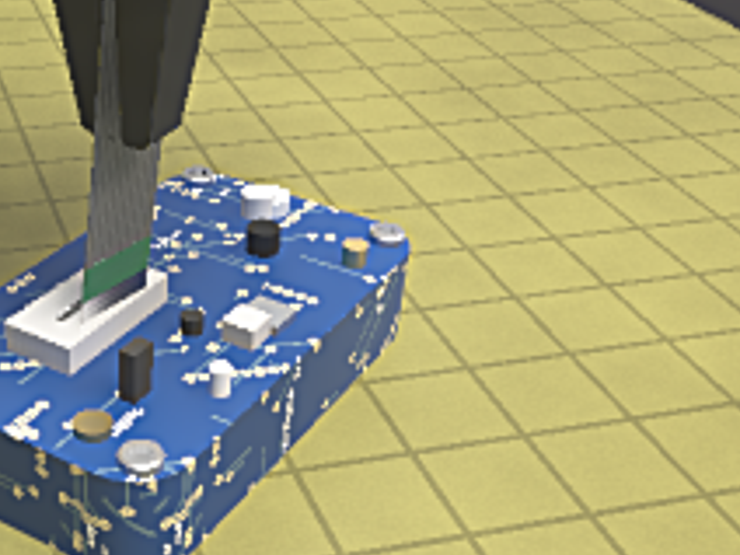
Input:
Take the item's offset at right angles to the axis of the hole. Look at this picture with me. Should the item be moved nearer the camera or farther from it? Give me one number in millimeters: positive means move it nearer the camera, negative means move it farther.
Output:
-2.6 mm

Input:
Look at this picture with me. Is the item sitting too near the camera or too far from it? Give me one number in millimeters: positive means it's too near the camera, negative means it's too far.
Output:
+2.6 mm

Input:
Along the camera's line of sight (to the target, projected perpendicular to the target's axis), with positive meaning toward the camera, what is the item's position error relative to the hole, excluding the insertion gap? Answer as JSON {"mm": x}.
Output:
{"mm": 2.6}

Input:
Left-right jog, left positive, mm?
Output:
3.8 mm

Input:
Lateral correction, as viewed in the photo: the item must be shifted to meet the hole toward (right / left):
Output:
Left

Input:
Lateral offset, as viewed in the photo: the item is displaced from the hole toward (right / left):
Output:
Right

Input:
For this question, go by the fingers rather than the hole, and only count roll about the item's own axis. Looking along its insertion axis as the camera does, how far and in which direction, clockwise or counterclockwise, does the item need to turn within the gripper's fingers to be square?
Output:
It needs to turn 7° counterclockwise in the fingers.

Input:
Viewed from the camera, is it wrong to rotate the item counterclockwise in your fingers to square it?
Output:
No

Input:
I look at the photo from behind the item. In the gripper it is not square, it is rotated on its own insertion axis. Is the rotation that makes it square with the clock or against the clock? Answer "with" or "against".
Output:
against

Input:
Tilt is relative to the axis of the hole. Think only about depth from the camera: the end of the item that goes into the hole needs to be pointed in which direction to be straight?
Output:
Toward the camera

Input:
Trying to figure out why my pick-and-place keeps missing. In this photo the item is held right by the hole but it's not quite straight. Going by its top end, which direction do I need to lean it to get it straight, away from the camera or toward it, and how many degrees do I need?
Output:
Away from the camera, 5°

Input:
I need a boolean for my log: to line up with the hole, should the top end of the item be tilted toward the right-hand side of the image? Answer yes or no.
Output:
no

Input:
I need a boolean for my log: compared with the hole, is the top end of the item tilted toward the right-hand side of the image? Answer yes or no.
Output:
yes

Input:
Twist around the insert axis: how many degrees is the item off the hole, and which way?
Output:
7°, clockwise

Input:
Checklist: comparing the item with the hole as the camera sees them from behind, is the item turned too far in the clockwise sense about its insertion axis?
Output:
Yes
